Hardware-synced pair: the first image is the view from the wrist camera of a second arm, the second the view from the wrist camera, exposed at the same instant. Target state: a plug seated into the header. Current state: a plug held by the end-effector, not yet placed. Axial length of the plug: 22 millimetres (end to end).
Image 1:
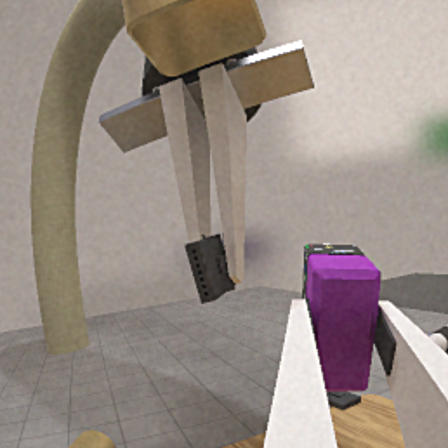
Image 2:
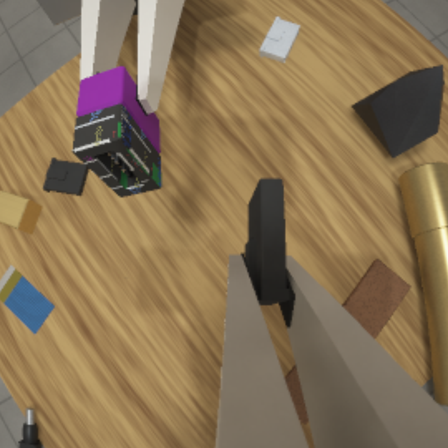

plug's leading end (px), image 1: x=199, y=272
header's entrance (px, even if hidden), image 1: x=328, y=296
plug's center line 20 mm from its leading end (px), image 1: x=218, y=264
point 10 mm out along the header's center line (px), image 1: x=323, y=283
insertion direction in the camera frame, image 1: [-0.07, 0.28, -0.96]
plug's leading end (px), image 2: x=263, y=192
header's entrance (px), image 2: x=120, y=171
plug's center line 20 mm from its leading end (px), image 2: x=265, y=291
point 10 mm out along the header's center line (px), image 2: x=119, y=208
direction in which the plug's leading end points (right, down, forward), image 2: [0.02, -0.97, 0.23]
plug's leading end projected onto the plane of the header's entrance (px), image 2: x=254, y=137
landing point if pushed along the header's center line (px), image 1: x=190, y=287
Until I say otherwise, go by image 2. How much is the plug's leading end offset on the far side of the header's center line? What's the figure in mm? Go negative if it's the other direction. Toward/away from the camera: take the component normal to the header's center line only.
-10
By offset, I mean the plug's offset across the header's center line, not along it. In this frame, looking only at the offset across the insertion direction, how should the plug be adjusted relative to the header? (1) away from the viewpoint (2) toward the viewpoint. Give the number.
1
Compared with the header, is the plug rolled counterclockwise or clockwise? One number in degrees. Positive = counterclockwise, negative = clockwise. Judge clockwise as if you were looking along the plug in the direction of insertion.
-17
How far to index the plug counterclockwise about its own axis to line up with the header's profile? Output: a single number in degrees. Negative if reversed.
17
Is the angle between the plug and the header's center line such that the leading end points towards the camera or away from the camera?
towards
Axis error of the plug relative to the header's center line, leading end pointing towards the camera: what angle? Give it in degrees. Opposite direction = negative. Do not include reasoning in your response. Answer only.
9
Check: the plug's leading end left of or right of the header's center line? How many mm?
right, 31 mm
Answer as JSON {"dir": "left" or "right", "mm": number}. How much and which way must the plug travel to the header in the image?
{"dir": "left", "mm": 31}
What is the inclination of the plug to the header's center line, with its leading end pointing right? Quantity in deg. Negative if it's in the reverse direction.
5
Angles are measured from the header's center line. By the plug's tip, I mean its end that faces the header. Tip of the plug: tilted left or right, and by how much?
Right by 5°
